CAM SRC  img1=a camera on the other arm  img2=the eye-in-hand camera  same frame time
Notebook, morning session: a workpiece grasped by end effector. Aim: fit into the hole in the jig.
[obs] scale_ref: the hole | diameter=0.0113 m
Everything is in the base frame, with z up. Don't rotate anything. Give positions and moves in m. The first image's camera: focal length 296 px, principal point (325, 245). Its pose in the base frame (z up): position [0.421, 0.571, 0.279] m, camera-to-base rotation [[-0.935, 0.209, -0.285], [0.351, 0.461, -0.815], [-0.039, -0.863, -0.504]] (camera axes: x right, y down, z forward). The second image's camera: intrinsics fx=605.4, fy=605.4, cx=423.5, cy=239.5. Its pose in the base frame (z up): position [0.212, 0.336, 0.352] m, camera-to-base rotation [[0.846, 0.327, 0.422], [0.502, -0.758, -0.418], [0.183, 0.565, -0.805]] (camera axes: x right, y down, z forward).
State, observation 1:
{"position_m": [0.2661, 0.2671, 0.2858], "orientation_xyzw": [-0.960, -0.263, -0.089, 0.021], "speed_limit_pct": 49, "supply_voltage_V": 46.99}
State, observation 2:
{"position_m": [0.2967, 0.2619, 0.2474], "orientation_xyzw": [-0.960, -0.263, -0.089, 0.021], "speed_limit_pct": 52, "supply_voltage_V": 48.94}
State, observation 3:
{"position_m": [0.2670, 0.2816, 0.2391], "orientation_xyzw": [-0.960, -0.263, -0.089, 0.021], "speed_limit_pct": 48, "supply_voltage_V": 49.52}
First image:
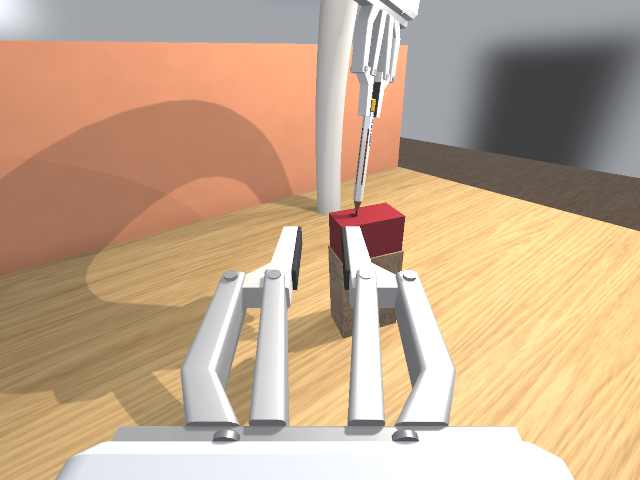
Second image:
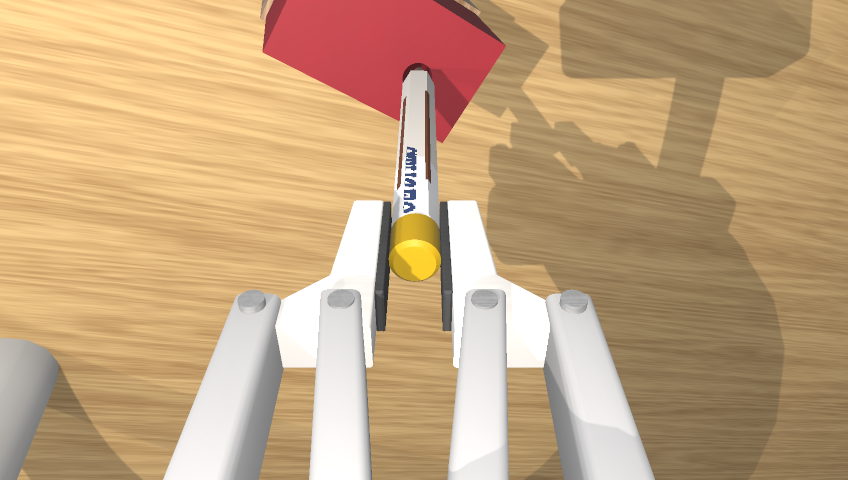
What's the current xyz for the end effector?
[0.2670, 0.2816, 0.2391]
